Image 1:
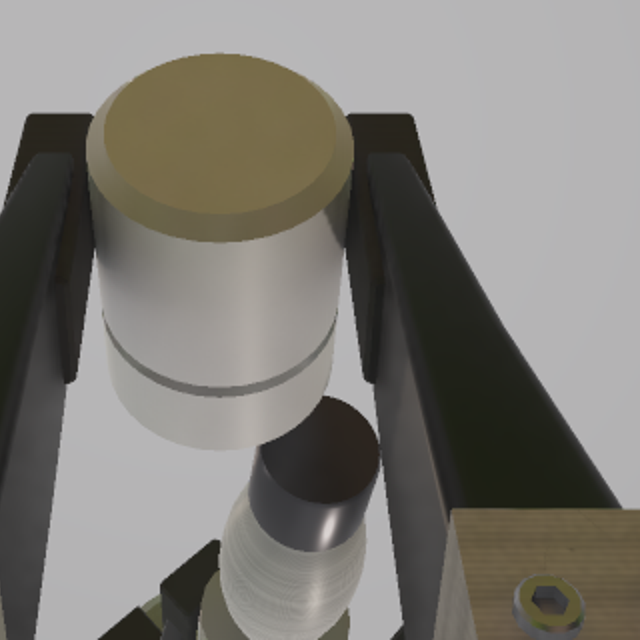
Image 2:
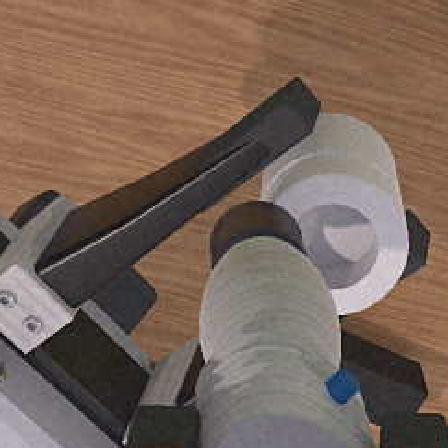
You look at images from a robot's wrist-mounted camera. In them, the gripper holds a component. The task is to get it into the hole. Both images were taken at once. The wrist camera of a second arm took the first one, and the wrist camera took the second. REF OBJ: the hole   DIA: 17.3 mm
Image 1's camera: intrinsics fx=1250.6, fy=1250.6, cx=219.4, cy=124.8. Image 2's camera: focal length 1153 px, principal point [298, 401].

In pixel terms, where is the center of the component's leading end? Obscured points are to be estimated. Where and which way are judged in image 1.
[320, 447]

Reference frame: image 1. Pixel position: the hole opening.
[219, 354]

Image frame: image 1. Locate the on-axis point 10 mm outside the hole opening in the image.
[219, 399]

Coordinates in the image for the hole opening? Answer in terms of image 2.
[332, 247]

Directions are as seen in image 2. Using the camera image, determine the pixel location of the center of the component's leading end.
[256, 242]

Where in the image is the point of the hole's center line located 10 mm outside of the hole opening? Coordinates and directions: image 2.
[333, 269]

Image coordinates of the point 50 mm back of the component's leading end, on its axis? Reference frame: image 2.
[277, 383]

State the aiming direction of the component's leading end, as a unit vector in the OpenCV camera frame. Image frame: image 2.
[-0.09, -0.51, 0.86]

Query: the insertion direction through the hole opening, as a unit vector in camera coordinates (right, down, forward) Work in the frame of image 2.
[0.01, -0.51, 0.86]

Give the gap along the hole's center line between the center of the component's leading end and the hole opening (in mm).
10 mm

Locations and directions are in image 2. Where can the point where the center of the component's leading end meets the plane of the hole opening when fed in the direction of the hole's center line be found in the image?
[258, 220]

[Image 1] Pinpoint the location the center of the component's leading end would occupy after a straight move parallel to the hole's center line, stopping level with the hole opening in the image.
[324, 400]

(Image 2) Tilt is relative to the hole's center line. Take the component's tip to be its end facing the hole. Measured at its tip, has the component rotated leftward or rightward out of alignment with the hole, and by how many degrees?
Leftward, 5.8°

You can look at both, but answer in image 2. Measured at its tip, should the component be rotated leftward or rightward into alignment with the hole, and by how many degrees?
Rightward, 5.8°

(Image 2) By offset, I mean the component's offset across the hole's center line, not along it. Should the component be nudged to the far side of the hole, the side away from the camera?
Yes

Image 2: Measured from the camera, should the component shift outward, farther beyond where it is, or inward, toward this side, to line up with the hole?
Outward

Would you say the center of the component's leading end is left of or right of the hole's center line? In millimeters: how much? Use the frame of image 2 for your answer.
left, 14 mm

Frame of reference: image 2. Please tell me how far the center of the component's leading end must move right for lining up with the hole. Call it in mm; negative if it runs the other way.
14

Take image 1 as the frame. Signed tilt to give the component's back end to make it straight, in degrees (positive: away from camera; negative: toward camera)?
-3.9°

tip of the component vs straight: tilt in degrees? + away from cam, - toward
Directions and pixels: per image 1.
-3.9°
